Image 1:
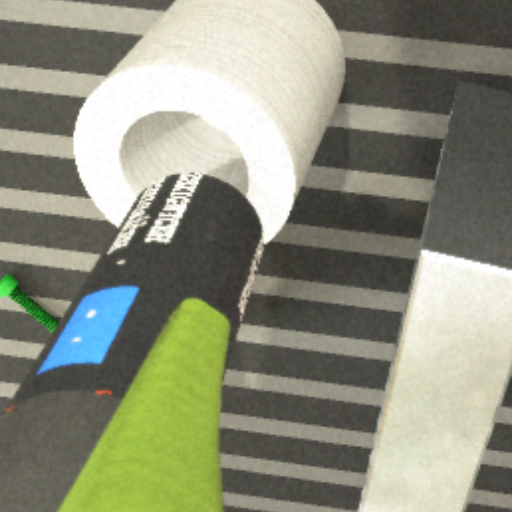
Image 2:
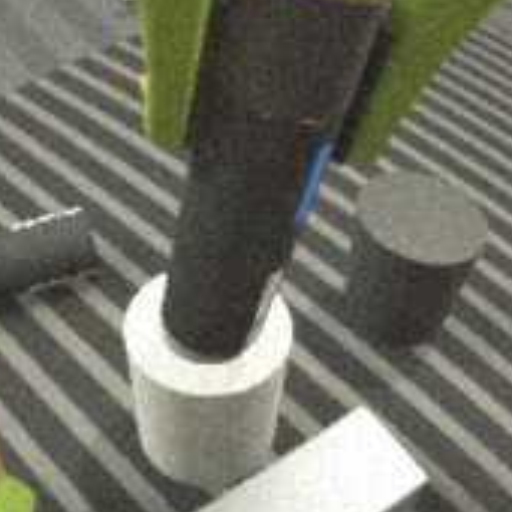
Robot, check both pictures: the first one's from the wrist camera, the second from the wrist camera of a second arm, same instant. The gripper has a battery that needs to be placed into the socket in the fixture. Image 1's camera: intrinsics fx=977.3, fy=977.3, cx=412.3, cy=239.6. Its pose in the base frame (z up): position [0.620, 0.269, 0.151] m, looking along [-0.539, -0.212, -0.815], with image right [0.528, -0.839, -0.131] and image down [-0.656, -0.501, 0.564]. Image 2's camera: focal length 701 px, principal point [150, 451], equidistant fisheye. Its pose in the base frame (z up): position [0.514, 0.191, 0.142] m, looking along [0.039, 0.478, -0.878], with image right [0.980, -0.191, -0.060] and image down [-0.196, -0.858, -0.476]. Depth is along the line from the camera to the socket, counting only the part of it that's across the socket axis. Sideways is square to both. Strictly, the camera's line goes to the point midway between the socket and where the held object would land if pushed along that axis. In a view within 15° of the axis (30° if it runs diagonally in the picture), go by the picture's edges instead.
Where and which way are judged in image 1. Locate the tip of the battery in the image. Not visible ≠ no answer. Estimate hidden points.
[196, 234]
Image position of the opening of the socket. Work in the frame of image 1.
[184, 169]
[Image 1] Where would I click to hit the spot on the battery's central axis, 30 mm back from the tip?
[139, 360]
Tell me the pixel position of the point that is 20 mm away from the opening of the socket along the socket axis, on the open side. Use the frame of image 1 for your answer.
[132, 251]
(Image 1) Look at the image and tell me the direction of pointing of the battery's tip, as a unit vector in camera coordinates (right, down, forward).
[0.01, -0.46, 0.89]
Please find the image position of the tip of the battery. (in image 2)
[211, 316]
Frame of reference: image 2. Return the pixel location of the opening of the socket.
[208, 325]
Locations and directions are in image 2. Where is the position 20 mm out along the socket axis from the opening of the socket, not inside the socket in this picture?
[208, 251]
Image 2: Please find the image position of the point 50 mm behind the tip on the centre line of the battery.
[284, 69]
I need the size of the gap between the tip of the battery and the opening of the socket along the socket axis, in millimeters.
9.8 mm
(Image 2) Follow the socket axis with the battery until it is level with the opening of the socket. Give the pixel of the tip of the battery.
[210, 350]
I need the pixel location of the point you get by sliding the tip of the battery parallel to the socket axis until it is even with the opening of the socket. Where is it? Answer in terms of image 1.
[218, 195]
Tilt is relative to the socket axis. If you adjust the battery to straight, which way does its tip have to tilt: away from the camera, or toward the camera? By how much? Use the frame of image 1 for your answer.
Toward the camera, 10 degrees
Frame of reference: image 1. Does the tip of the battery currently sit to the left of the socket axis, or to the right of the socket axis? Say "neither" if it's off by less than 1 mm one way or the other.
Right
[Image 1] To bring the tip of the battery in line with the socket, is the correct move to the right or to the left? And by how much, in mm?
Left, 5.9 mm
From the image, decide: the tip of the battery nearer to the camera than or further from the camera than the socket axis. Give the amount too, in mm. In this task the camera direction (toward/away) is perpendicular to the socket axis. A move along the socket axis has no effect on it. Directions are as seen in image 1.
Further, 1.0 mm
